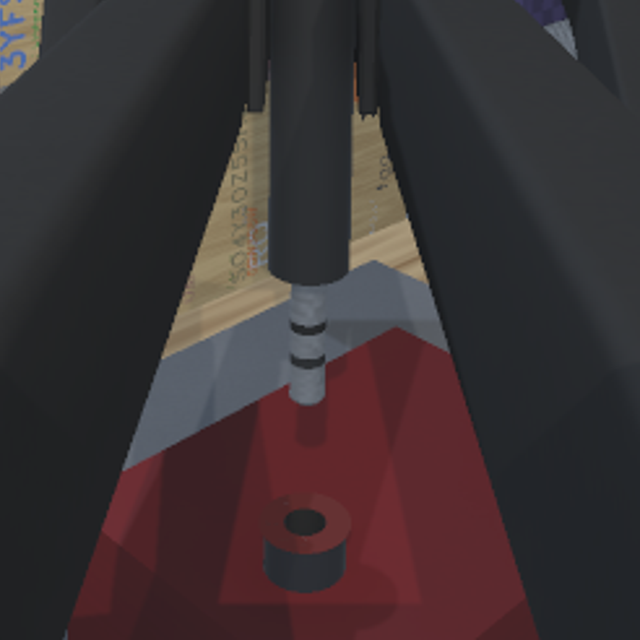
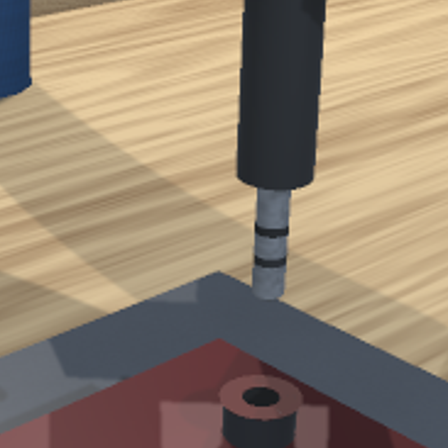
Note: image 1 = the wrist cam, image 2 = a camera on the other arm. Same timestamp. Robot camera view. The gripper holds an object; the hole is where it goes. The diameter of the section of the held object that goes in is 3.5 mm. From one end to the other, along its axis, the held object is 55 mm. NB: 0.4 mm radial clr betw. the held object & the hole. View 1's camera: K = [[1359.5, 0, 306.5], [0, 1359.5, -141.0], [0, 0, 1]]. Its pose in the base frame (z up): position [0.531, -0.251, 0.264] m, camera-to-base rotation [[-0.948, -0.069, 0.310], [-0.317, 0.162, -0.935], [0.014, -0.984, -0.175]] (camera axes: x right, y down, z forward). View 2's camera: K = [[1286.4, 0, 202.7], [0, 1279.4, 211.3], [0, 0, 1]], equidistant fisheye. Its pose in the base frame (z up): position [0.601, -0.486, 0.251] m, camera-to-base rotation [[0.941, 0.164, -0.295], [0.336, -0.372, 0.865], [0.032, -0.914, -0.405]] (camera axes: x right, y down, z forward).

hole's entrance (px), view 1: (305, 522)
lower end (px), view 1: (306, 398)
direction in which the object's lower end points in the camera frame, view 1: [-0.01, 0.99, 0.17]
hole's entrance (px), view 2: (260, 397)
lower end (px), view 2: (267, 295)
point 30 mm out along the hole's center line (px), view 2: (276, 146)
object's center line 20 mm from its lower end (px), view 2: (278, 120)
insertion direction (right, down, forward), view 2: [-0.03, 0.91, 0.40]
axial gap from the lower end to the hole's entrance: 0.0132 m
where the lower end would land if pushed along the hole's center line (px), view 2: (261, 400)
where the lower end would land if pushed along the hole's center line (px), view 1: (305, 518)
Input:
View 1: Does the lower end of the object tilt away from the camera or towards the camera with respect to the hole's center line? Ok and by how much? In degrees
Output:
1° towards
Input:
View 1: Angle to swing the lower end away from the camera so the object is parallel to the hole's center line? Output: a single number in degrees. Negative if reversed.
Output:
1
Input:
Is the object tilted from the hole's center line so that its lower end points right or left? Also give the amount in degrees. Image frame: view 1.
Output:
0°
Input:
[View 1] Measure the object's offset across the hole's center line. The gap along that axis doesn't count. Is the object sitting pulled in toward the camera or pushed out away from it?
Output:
Pushed out away from the camera, 0.6 mm.
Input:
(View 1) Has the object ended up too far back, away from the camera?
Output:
Yes
